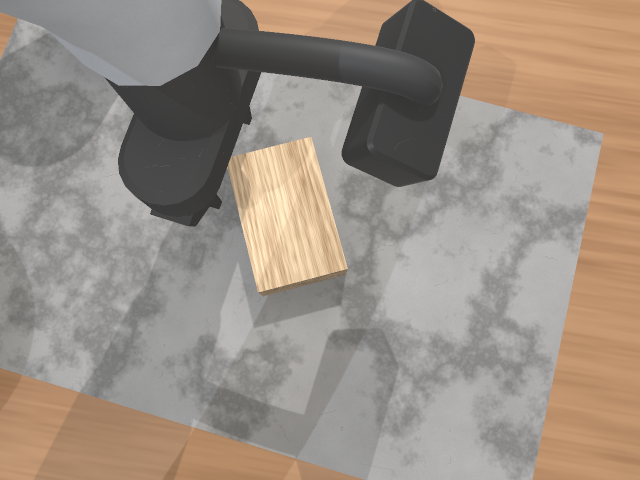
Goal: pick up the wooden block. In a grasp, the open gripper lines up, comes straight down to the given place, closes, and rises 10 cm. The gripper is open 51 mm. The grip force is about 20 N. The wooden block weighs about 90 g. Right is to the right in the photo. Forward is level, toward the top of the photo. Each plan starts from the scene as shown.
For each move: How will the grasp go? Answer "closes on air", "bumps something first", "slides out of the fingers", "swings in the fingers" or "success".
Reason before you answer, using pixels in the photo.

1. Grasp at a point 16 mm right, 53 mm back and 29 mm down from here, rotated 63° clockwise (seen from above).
Open fingertips: (214, 258) and (292, 245)
Their height above the table: 15 mm
Way in: a finger hits the wooden block at (290, 229).
Answer: bumps something first

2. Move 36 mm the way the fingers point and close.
Open fingertips: (221, 211) and (246, 142)
Their height above the table: 7 mm
Way in: clear.
The fingers overlap it by 22 mm from their tips.
They meet a corner or a slope.
That's too steep for friction to hold.
Answer: slides out of the fingers
